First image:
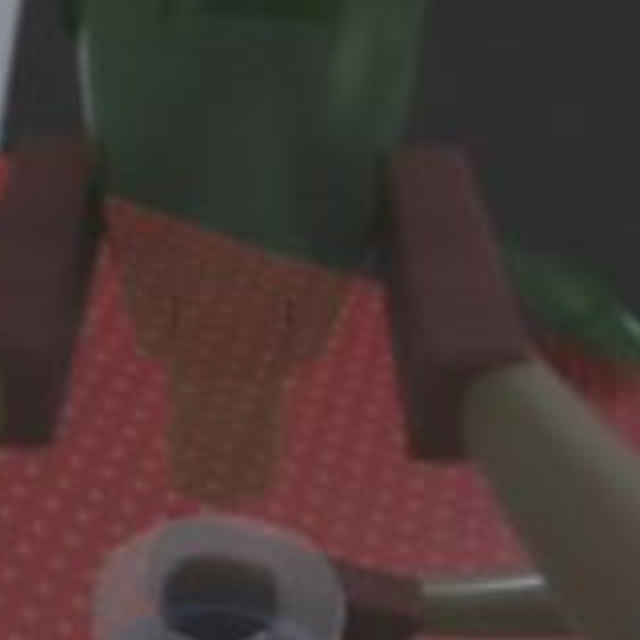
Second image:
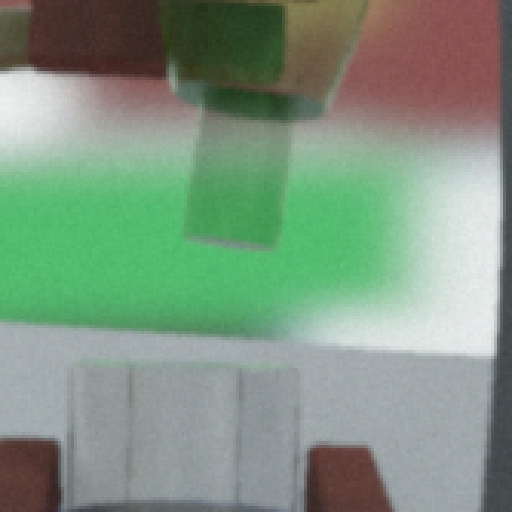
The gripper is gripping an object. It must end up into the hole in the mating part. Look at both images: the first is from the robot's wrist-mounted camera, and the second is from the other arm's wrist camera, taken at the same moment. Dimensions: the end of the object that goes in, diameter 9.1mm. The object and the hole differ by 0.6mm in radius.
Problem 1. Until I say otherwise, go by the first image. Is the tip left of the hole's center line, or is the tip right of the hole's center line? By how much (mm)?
0.2 mm left
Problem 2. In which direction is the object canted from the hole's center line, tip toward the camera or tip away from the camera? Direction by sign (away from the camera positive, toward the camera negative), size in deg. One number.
-7
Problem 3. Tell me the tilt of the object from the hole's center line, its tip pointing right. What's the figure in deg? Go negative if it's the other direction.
-2
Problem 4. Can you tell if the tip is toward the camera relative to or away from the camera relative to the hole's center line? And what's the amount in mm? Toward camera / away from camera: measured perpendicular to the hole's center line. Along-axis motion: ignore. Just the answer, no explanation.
3.9 mm away
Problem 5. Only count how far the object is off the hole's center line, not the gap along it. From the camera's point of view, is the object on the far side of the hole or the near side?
The far side
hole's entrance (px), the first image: (219, 596)
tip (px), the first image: (220, 474)
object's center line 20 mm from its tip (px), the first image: (235, 259)
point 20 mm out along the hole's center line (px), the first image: (225, 424)
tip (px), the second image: (229, 244)
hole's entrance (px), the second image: (186, 364)
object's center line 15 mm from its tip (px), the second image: (250, 88)
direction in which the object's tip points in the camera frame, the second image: [-0.15, 0.99, -0.03]
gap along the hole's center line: 11.1 mm
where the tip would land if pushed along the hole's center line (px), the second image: (227, 364)
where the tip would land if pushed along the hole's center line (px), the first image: (217, 564)
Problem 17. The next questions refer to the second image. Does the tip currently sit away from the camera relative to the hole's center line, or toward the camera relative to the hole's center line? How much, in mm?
0.5 mm away
